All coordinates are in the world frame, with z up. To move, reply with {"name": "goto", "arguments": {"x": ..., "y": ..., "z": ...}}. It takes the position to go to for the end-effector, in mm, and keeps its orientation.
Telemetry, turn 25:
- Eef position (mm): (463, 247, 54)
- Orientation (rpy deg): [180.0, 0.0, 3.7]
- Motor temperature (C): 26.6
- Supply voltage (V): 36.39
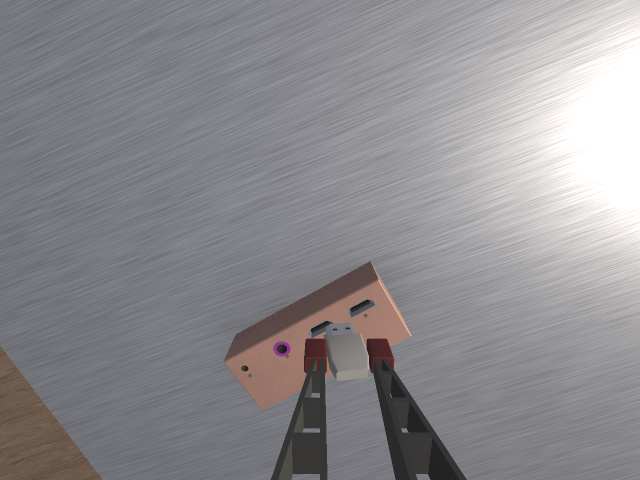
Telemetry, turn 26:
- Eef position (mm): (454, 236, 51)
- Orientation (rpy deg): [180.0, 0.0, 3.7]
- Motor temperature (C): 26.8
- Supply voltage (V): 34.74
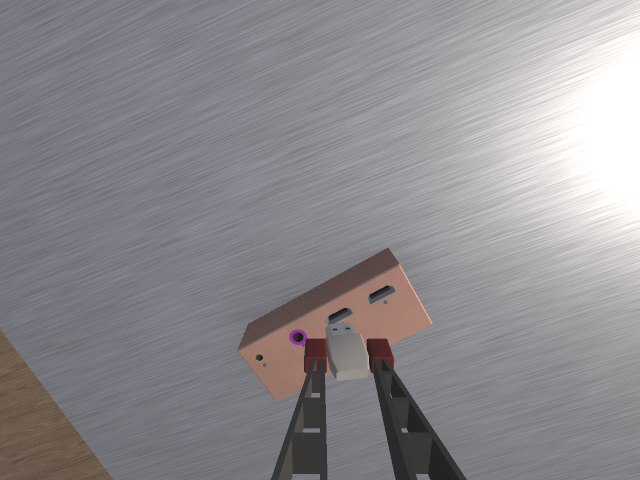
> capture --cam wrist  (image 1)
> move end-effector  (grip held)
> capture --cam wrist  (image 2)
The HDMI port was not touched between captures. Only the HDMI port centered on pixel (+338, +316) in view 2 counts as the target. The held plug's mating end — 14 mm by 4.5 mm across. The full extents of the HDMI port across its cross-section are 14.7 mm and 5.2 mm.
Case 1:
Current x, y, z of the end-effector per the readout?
(454, 236, 51)
